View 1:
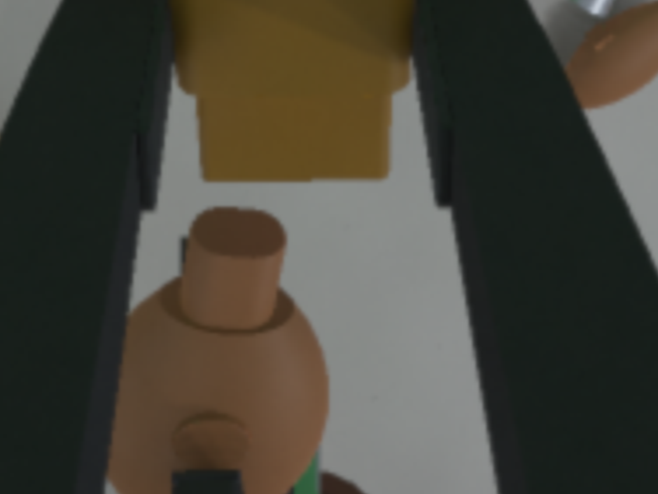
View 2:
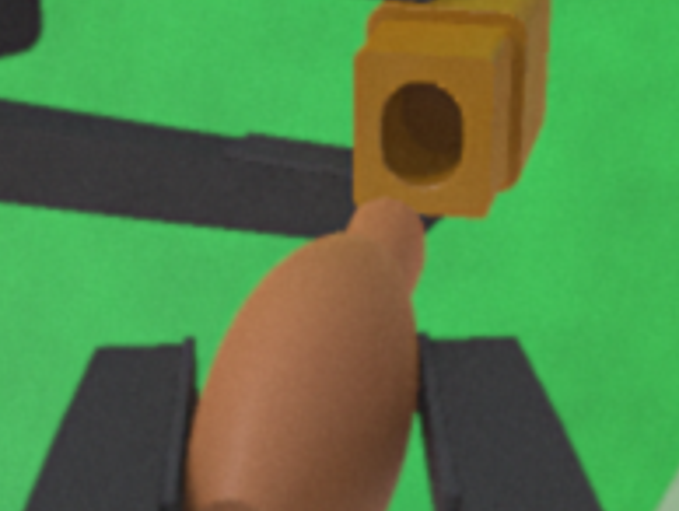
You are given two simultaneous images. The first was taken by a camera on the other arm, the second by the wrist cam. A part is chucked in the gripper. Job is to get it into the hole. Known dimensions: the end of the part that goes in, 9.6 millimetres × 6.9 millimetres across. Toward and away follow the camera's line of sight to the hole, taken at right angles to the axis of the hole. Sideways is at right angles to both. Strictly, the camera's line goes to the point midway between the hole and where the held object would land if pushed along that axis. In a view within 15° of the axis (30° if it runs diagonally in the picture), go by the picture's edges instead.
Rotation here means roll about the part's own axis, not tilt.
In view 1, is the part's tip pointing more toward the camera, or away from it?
toward

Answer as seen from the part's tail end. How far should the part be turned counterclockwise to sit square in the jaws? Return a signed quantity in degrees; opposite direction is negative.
-1.9

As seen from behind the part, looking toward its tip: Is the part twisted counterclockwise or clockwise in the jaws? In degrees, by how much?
1.9 deg counterclockwise
